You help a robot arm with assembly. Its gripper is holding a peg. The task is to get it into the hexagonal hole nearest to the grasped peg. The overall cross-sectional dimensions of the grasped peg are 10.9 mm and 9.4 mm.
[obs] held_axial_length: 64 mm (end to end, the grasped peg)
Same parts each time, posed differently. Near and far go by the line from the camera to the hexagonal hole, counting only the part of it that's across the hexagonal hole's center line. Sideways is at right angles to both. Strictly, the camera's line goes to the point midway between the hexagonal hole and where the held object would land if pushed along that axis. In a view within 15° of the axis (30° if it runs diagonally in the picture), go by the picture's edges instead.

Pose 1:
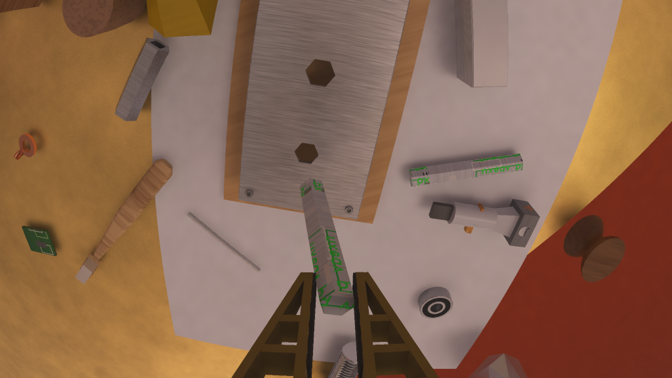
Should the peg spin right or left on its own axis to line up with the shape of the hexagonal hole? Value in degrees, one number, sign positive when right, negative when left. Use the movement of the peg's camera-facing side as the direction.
-9.1

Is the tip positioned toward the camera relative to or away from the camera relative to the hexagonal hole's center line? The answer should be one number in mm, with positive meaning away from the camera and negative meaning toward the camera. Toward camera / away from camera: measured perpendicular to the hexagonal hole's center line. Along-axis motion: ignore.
6
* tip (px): (312,189)
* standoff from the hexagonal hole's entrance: 21 mm

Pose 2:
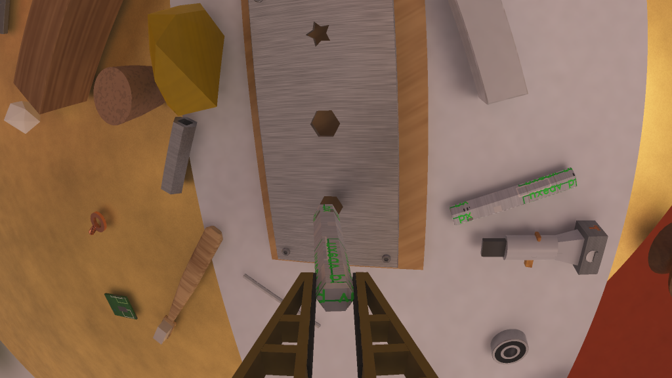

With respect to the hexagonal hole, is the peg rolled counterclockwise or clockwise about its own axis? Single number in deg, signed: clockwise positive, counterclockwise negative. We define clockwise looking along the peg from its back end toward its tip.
3.9

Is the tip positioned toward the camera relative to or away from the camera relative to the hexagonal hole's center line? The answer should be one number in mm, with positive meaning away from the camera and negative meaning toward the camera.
0
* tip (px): (325,214)
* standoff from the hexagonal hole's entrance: 9 mm

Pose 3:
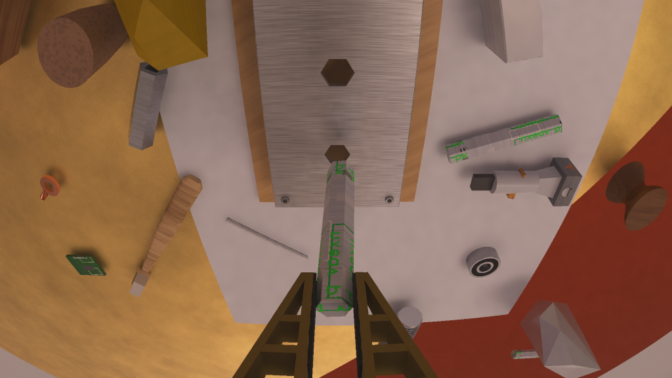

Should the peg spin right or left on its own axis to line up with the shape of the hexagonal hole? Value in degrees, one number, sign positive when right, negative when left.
7.5

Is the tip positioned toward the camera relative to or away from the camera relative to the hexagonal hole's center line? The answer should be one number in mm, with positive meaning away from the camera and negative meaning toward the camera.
-1
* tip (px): (340,169)
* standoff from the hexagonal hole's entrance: 13 mm

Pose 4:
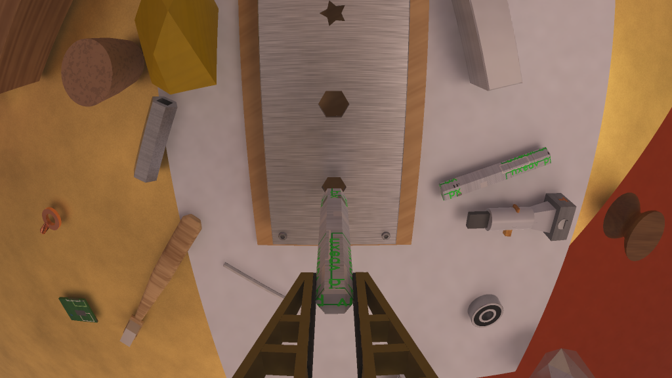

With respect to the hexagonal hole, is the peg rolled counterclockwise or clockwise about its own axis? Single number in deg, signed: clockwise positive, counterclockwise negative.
0.0

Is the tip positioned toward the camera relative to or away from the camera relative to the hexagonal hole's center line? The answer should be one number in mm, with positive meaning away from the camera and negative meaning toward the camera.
0
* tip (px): (334,198)
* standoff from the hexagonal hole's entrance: 11 mm

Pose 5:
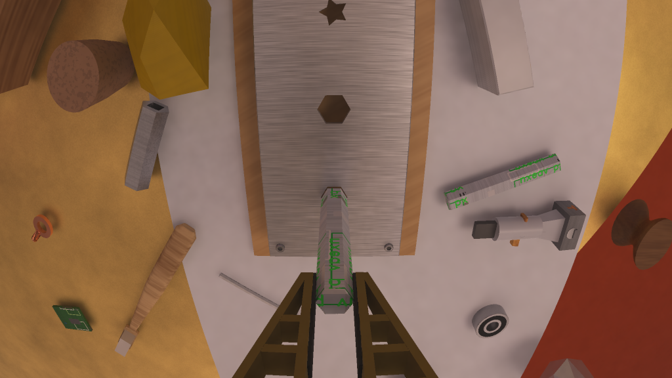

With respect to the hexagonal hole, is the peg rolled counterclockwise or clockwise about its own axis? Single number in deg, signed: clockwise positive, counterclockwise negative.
0.0

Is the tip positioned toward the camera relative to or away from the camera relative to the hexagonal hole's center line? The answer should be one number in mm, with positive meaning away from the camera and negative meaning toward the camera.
0
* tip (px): (334,198)
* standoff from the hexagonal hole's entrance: 1 mm

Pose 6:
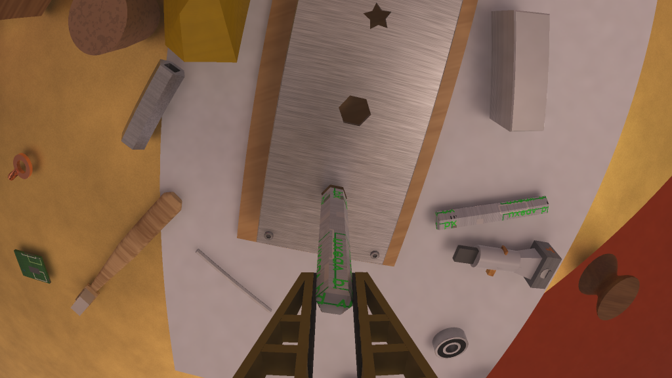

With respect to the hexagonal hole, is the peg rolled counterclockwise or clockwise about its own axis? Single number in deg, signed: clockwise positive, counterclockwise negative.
0.0

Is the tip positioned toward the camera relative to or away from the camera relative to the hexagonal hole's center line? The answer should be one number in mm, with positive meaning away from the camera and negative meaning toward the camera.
0
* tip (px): (334,198)
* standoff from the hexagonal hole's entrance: 2 mm

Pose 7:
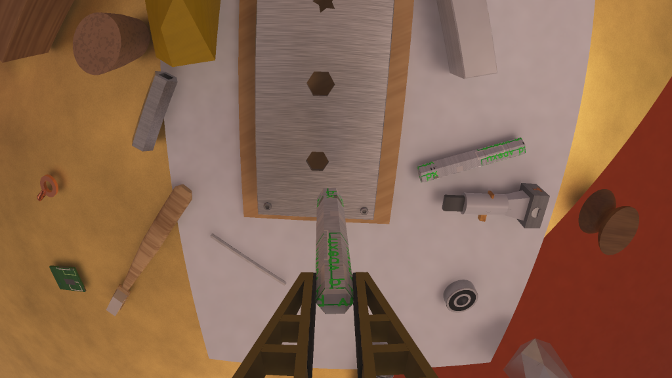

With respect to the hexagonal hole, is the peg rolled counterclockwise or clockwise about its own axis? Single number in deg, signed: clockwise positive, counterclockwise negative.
-3.2

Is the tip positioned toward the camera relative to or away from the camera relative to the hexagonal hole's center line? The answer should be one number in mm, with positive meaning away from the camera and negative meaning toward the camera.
6
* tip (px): (329,198)
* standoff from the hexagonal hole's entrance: 28 mm
